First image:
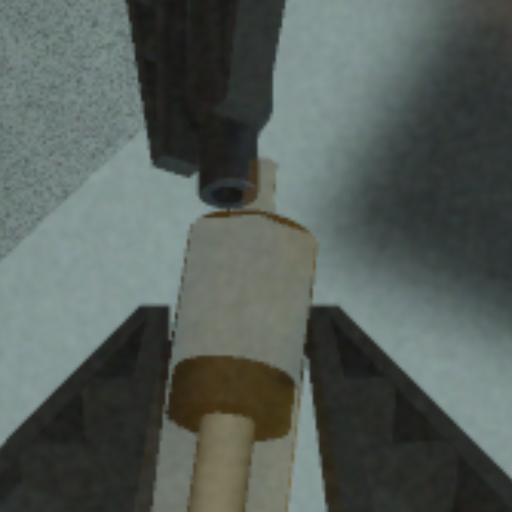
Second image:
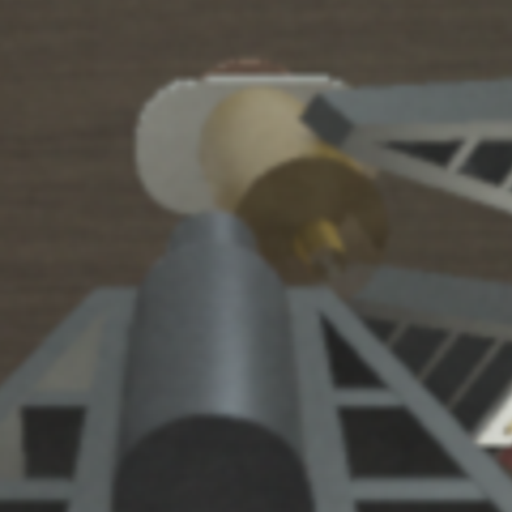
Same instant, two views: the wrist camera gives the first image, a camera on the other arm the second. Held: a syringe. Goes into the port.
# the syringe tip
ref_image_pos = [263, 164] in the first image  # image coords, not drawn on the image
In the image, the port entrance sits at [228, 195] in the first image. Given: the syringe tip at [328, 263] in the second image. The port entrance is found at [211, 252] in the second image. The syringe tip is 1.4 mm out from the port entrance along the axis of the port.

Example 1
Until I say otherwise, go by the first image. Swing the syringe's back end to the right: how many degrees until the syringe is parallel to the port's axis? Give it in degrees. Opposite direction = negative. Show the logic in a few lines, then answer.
Tip at [263, 164]
50 mm back along its center line: [216, 507]
If it were straight, that would be at [268, 509]
The difference has a component of 51.7 px to the left
At about 8.02 px/mm, that's 51.7 / 8.02 = 6.4 mm
Its back end leans asin(6.4 / 50) = 7° that way, so its tip points to the right
So: 7
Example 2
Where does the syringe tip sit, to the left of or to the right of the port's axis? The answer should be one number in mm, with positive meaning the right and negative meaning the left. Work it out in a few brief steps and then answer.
Tip at [263, 164], port at [228, 195]
Gap along the axis ≈ 1.4 mm
Pushed straight in, it lands at [263, 156]
Its miss has a component of 35.5 px to the right
Scale that way ≈ 6.76 px/mm
Offset = 35.5 / 6.76 = 5.3 mm
So: 5.3
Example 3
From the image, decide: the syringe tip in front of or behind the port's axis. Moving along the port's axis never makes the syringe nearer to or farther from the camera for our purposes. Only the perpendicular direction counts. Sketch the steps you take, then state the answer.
The first image: tip at [263, 164], port at [228, 195]
The second image: tip at [328, 263], port at [211, 252]
Let g be the gap along the axis, d the offset away from the first image's camera, and s the offset to the right in the first image
s ≈ 5.3 mm
In the first image it looks -4.4 mm out along the axis: 0.86 g + 0.51 d - 0.01 s = -4.4
In the second image it looks 12.1 mm across the axis (right is positive): -0.84 d + 0.55 s = 12.1
Solving: g = 1.4 mm, d = -10.9 mm
So: in front
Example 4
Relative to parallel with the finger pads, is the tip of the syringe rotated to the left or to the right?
right
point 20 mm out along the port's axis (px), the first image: [227, 315]
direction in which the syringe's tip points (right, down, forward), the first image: [0.13, -0.92, 0.38]
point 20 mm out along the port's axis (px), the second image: [211, 191]
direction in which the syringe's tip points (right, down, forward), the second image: [0.08, 0.30, -0.95]
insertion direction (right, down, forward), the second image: [0.00, 0.39, -0.92]
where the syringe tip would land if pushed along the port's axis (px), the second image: [329, 268]
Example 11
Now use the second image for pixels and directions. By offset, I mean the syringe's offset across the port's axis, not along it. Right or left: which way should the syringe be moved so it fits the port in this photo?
left
